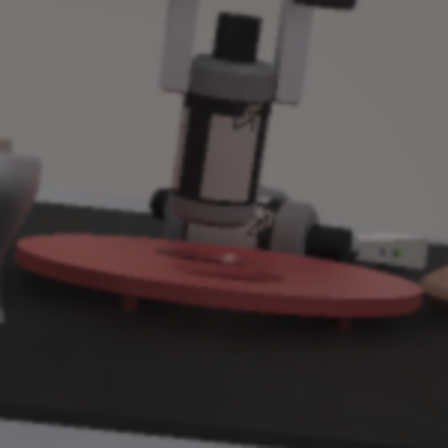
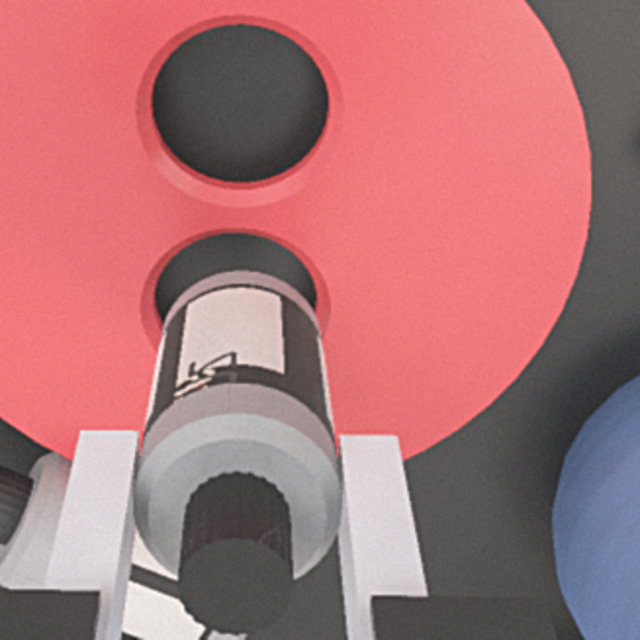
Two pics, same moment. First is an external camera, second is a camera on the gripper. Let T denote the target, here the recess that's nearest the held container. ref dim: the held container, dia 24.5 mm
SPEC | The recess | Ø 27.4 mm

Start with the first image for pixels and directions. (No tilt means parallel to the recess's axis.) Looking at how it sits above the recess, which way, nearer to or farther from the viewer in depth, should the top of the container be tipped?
Away from the viewer

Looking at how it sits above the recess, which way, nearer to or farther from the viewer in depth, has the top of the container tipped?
Toward the viewer

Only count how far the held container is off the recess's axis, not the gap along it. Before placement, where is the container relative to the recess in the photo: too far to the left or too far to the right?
It's too far to the left.

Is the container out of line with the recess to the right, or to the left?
left

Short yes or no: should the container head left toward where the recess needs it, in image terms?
No

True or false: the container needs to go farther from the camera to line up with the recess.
True
